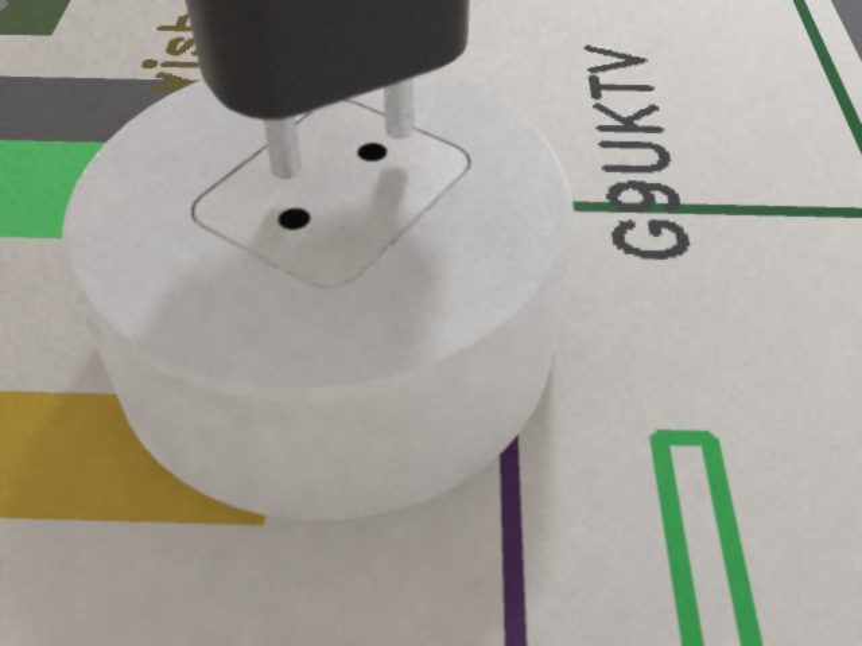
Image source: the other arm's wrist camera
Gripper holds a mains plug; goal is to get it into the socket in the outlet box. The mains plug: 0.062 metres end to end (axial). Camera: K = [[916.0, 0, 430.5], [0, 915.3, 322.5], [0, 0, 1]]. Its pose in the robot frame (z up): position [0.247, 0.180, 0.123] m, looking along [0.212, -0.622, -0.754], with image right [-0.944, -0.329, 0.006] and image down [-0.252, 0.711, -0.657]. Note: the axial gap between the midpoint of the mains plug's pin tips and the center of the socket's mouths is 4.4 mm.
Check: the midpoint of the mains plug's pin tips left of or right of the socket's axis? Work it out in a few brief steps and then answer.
Tip at (344, 151), socket at (334, 184)
Gap along the axis ≈ 4.4 mm
Pushed straight in, it lands at (346, 174)
Its miss has a component of 12.5 px right
Scale that way ≈ 6.54 px/mm
Offset = 12.5 / 6.54 = 1.9 mm
Answer: right
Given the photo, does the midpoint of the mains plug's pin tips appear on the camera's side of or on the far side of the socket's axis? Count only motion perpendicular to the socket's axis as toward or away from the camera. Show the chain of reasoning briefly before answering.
Tip at (344, 151), socket at (334, 184)
Gap along the axis ≈ 4.4 mm
Pushed straight in, it lands at (346, 174)
Its miss has a component of 8.9 px away from the camera
Scale that way ≈ 4.23 px/mm
Offset = 8.9 / 4.23 = 2.1 mm
Answer: far side
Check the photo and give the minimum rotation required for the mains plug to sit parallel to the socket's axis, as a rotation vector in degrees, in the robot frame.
[0, 0, 0]
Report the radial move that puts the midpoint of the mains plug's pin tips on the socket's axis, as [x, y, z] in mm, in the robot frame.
[0.8, 2.7, 0.0]
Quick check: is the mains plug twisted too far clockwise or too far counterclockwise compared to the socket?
clockwise
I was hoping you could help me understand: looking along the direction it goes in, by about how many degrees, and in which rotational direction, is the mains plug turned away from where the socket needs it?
25° clockwise
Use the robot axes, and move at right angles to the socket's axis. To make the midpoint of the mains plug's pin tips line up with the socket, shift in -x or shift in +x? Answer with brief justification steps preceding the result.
Move right ≈ -1.9 mm, along [-0.90, -0.44, 0.00]
Move away from the camera ≈ -2.1 mm, along [0.44, -0.90, 0.00]
x: -1.9 × -0.9 + -2.1 × 0.44 = 0.8 mm
Answer: +x
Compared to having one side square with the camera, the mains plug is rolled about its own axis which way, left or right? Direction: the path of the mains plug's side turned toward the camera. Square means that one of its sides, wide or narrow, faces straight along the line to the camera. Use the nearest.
right
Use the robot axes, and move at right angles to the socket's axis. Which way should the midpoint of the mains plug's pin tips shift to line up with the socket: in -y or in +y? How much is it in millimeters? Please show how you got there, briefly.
Move right ≈ -1.9 mm, along [-0.90, -0.44, 0.00]
Move away from the camera ≈ -2.1 mm, along [0.44, -0.90, 0.00]
y: -1.9 × -0.44 + -2.1 × -0.9 = 2.7 mm
Answer: +y, 2.7 mm
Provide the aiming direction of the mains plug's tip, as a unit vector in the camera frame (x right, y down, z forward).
[-0.01, 0.65, 0.76]
